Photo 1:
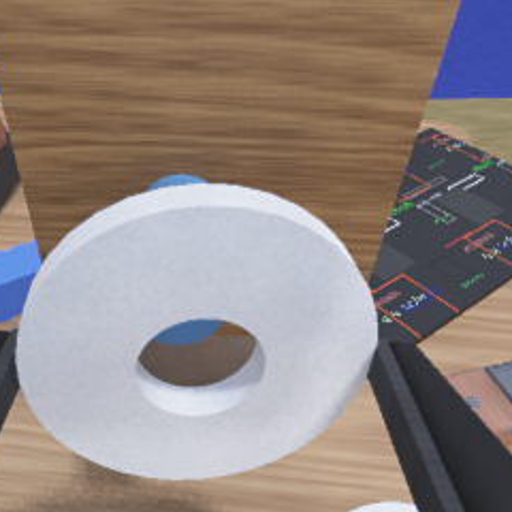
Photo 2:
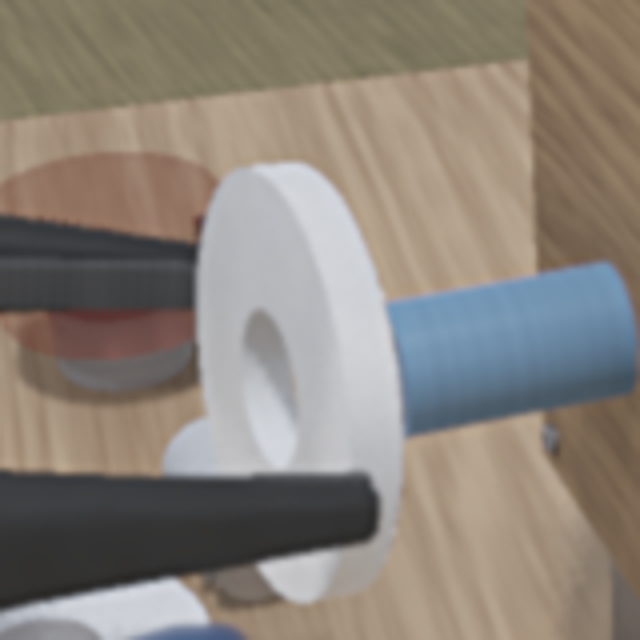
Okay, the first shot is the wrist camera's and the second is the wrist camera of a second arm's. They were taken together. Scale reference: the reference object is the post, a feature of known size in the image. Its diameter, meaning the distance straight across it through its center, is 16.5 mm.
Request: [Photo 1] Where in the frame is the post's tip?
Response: [175, 311]

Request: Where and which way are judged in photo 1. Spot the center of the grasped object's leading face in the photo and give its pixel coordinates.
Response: [196, 342]

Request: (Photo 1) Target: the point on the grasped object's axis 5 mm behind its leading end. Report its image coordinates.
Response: [199, 365]

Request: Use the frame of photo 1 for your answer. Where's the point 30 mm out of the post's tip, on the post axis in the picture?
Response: [163, 475]

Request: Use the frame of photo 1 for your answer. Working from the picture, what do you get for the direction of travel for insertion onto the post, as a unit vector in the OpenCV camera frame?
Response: [0.03, -0.74, 0.68]

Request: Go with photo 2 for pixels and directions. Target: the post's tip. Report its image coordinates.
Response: [390, 372]

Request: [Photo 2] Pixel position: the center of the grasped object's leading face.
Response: [318, 381]

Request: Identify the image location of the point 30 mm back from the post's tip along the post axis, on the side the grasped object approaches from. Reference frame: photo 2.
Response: [139, 419]

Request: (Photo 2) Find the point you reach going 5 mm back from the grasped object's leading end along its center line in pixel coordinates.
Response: [278, 386]

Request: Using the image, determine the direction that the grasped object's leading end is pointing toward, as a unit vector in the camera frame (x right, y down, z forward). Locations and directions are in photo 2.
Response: [0.87, -0.16, 0.46]

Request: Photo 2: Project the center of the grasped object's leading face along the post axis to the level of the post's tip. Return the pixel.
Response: [397, 366]

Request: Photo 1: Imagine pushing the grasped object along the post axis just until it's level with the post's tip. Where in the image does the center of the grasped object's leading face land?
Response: [197, 299]

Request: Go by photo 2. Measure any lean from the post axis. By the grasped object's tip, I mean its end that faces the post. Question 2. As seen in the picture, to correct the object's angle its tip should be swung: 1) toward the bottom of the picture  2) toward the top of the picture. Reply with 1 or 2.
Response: 2

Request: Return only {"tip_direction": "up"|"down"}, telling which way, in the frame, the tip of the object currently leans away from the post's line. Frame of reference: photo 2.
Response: {"tip_direction": "down"}

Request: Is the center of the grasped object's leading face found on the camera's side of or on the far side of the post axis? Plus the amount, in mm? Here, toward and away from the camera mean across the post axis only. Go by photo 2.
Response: Camera's side, 4.5 mm

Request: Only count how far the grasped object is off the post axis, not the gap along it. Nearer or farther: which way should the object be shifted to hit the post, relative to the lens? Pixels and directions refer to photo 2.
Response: Farther

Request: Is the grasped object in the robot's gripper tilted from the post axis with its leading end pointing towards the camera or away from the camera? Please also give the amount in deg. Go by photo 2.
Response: Away, 10°

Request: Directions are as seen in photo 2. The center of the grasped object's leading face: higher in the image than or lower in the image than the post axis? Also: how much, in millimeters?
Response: Higher, 0.5 mm
